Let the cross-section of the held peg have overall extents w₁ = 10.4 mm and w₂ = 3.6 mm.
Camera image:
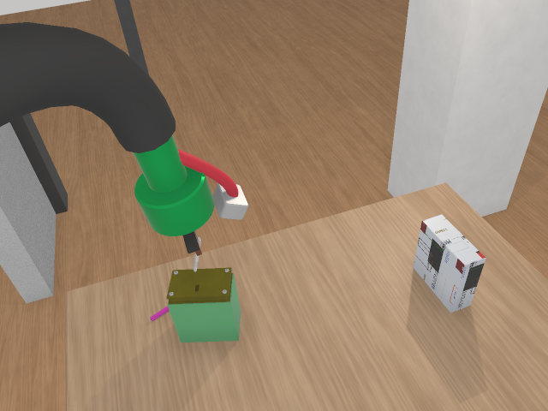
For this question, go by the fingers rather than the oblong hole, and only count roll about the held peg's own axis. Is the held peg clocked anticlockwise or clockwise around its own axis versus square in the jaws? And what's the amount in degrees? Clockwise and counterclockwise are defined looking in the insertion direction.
Unclear from this view: somewhere between 27 degrees clockwise and 11 degrees anticlockwise. I'd look again from closer, or from another side.

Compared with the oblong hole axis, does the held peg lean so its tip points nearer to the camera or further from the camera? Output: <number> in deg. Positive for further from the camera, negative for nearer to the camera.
-19

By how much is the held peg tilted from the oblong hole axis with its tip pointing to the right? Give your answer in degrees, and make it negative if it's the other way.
-21

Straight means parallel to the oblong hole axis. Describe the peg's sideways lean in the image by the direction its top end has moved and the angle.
Right, 21°

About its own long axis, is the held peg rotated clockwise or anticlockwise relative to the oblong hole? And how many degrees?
Unclear from this view: probably between 9 degrees clockwise and 29 degrees anticlockwise. I'd look again from closer, or from another side.

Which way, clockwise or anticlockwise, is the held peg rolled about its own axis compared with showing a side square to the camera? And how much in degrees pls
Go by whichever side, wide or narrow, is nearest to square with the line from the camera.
Unclear from this view: somewhere between 8 degrees clockwise and 30 degrees anticlockwise. I'd look again from closer, or from another side.

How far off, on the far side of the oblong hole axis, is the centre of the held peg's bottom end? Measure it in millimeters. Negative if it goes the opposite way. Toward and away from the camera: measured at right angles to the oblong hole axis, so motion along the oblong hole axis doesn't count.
26
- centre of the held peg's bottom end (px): (194,270)
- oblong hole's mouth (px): (196,287)
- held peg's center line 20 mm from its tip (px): (196,256)
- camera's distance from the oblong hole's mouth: 60.2 cm
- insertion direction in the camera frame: [0.07, 0.76, 0.65]
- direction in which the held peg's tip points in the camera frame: [-0.18, 0.94, 0.28]
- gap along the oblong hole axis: 5 mm
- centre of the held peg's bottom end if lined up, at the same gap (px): (196,285)
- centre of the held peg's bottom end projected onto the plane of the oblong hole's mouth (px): (195,272)
